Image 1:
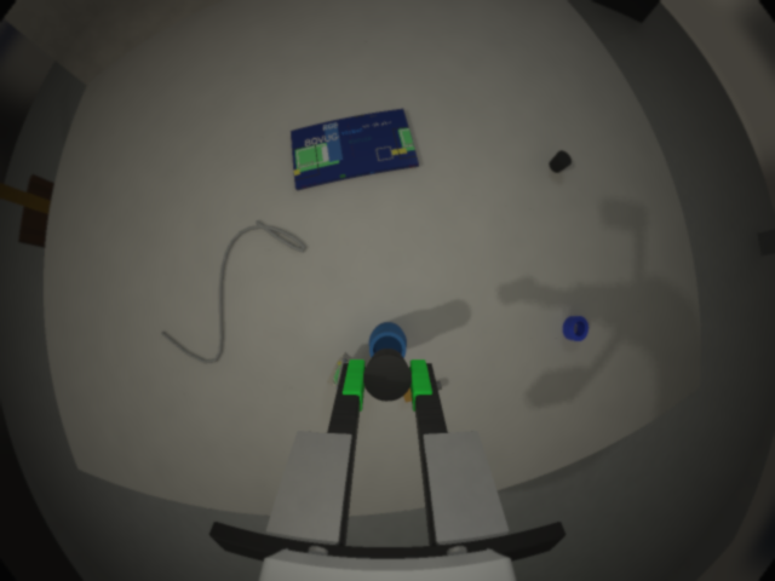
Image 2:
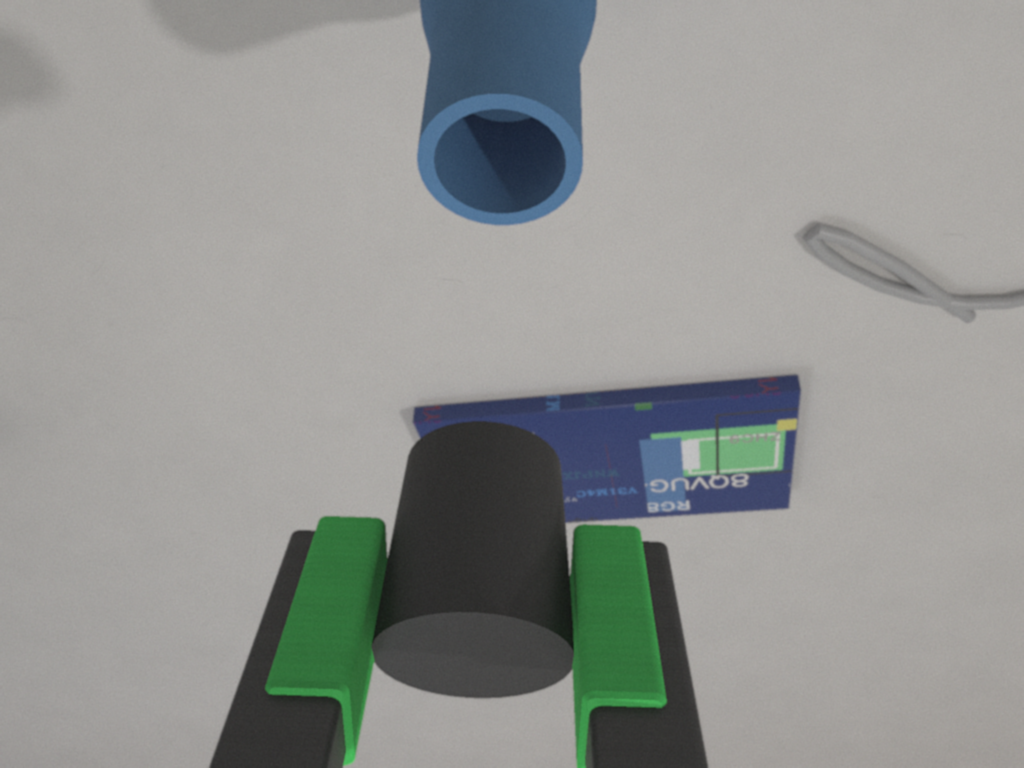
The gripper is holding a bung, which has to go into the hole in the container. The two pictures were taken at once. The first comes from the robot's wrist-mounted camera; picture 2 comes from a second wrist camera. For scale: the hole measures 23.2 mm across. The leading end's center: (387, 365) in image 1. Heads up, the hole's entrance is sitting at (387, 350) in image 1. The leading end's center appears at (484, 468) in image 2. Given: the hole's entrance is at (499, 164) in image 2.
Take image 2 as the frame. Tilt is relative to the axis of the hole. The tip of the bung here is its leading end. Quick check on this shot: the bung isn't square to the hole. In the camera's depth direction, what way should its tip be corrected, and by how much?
Toward the camera, 2.5°
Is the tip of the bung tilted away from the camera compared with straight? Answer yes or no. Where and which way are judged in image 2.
yes
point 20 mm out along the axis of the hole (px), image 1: (387, 354)
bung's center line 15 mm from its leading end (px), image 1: (387, 372)
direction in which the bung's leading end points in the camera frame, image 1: [0.00, 0.02, 1.00]
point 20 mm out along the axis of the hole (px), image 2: (495, 244)
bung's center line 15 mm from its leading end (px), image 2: (478, 566)
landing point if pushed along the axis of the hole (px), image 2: (500, 163)
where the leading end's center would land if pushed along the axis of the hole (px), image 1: (387, 350)
